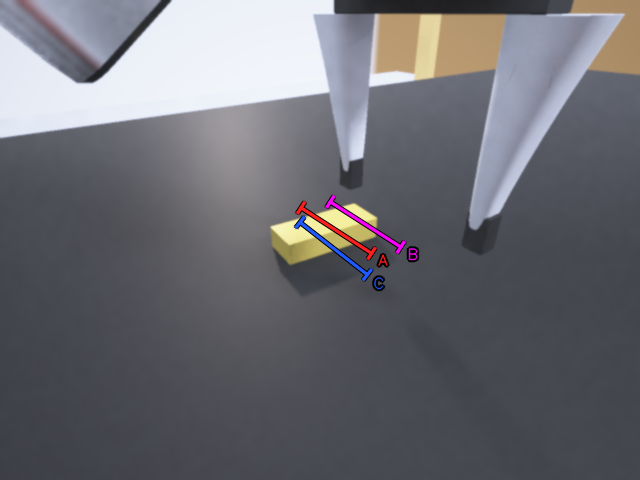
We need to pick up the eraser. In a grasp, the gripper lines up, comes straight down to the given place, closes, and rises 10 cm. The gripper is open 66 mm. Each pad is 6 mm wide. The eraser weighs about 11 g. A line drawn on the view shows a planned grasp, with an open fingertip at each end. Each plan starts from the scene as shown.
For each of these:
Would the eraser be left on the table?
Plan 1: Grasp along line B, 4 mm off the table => No.
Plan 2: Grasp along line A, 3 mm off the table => No.
